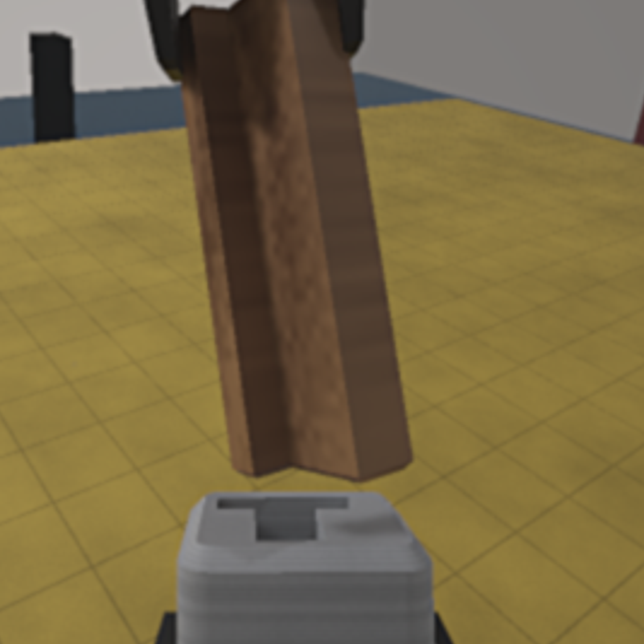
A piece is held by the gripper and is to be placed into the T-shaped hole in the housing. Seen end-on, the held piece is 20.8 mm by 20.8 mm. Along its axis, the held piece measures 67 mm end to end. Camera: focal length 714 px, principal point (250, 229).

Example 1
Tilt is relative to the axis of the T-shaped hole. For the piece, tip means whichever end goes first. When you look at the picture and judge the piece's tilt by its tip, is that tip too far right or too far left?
The tip is too far right.
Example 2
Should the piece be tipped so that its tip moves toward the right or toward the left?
Its tip should move toward the left.
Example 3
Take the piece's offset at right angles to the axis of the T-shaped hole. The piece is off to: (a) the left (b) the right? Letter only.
b
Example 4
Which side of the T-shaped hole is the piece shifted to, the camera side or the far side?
The camera side, 9.8 mm.
